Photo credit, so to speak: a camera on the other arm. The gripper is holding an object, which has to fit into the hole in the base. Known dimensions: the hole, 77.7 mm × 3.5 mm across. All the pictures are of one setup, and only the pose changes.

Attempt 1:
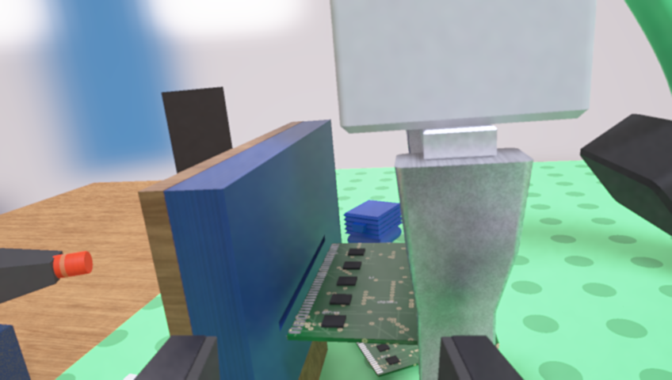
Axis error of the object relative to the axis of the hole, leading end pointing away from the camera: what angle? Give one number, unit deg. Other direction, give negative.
0

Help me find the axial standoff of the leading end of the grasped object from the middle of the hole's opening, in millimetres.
4.5

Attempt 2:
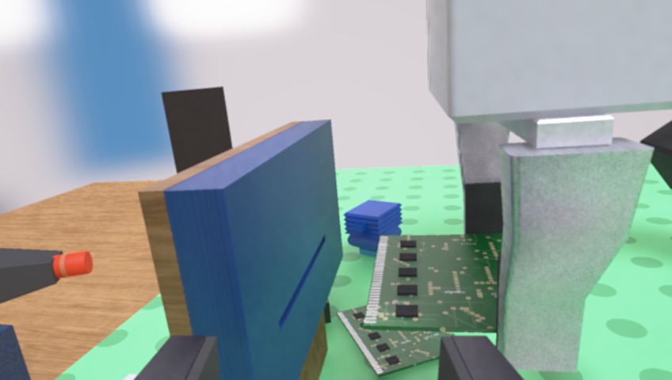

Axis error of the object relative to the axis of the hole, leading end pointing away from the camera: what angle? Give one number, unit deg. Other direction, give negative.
0

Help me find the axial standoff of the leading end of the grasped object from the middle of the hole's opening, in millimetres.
27.3

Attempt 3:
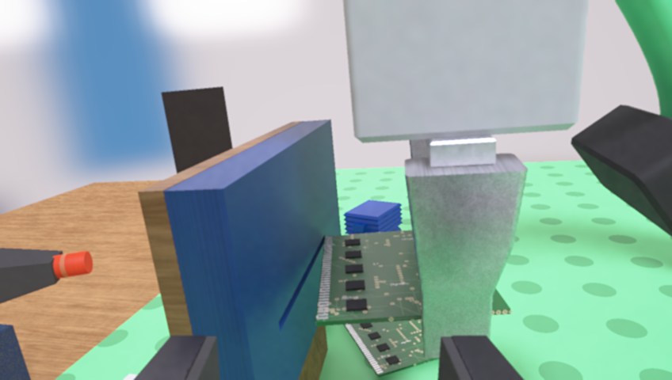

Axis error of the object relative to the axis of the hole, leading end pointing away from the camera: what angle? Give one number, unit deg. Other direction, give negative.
-8

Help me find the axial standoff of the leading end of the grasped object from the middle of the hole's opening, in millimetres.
6.0

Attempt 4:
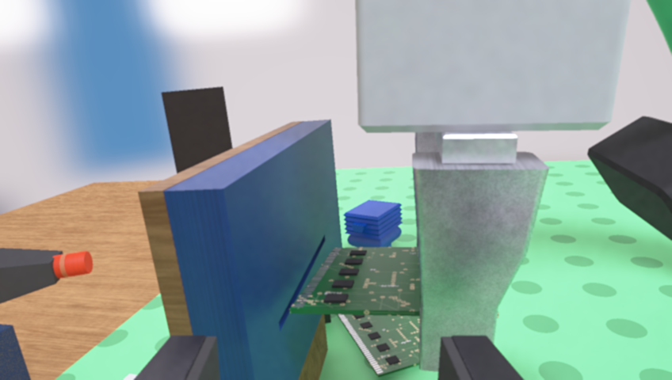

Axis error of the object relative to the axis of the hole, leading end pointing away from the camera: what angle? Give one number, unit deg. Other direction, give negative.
0

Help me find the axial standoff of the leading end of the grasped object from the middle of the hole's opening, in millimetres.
4.8

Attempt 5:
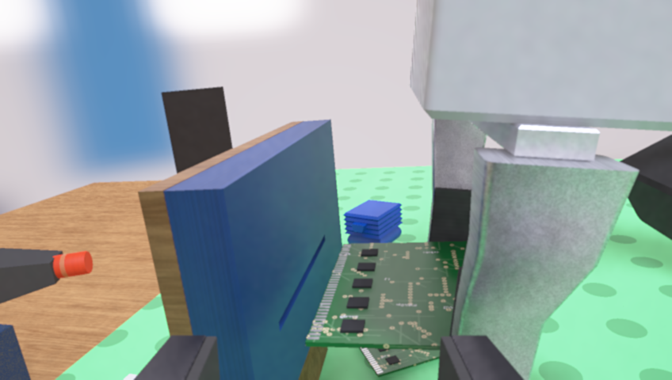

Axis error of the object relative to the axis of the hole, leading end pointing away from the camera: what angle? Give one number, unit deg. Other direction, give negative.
0

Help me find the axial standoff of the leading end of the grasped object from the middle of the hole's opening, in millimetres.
10.8

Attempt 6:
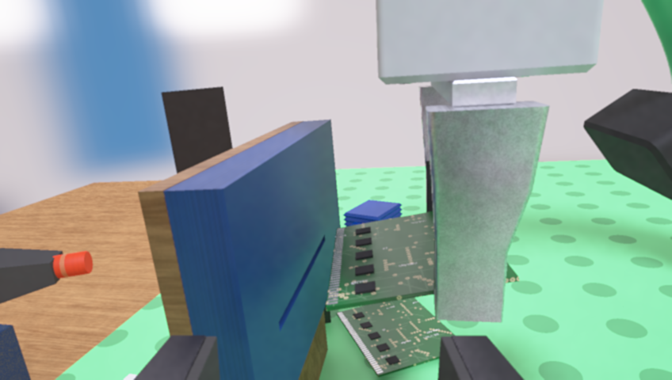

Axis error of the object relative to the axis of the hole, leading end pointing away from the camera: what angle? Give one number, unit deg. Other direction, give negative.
-3

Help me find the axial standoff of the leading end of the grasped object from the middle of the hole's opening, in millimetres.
10.0

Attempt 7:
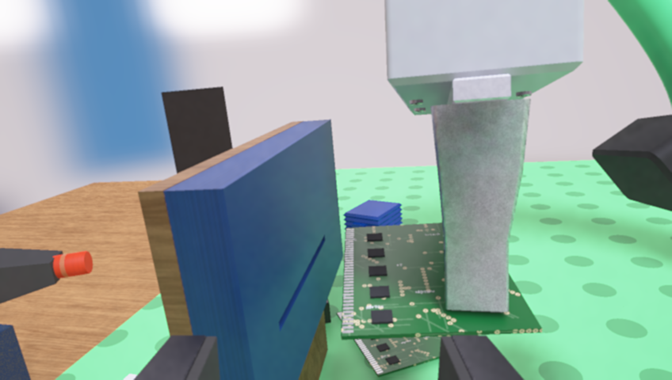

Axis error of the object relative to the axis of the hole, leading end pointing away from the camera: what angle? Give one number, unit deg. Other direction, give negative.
-6

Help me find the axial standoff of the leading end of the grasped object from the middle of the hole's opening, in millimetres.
15.5

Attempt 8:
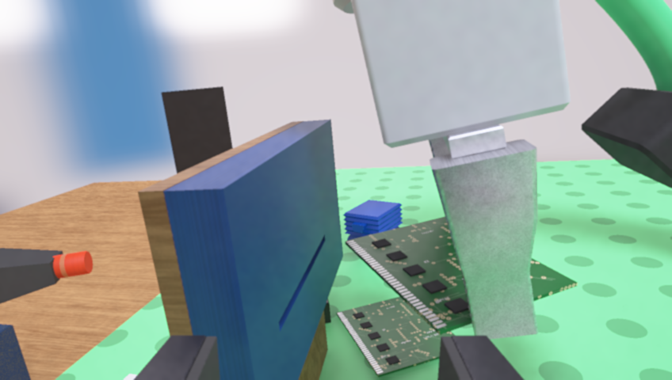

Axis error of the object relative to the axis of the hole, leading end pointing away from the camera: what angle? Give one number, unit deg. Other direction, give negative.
-29

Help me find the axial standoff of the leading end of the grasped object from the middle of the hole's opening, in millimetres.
30.7
